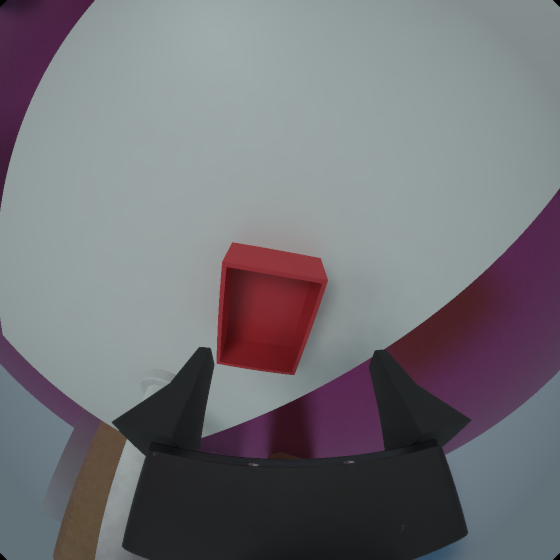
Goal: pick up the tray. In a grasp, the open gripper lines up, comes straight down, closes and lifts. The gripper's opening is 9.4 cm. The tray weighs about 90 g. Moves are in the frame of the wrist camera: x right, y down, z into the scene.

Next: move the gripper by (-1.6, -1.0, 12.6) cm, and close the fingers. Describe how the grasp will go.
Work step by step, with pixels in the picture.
Open fingertips: (228, 311) and (315, 314)
Their height above the table: 0.8 cm
Way in: a finger hits the tray at (221, 338).
Answer: A finger hits the tray on the way in.

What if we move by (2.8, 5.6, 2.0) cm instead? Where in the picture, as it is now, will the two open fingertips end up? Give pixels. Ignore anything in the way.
(264, 421) and (388, 414)

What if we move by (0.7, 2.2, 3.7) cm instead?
(236, 368) and (360, 369)

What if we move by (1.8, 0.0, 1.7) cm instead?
(247, 349) and (386, 348)

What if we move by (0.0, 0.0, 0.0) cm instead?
(212, 355) and (371, 357)
